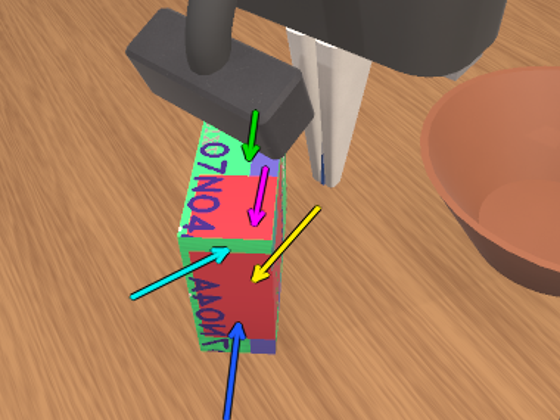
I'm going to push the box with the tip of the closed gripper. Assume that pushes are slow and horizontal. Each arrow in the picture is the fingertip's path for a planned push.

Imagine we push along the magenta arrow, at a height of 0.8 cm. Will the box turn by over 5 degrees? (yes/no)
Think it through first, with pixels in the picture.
The push goes from (265, 168) to (254, 223).
In the picture, it goes mostly down.
The center of mass is at (243, 221). Projected to the push's height, it's at (246, 262).
The push's line passes through the center of mass.
Pushing down, through the center of mass, slides it with almost no turn.
Answer: no
